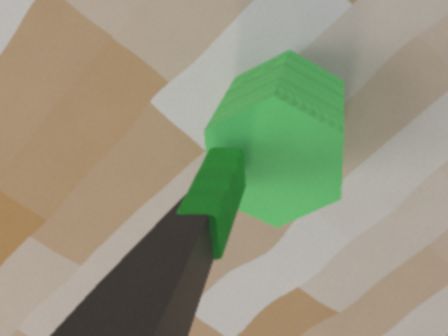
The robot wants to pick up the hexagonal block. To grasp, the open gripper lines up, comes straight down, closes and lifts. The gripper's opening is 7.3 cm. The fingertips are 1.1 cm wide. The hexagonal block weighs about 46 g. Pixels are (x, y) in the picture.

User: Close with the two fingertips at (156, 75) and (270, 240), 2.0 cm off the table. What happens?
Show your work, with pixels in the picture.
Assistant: Way in: clear.
The fingers overlap it by 1.9 cm from their tips.
They only catch its edge, so the first finger pushes it aside.
Answer: A finger catches its edge, and pushes it aside.
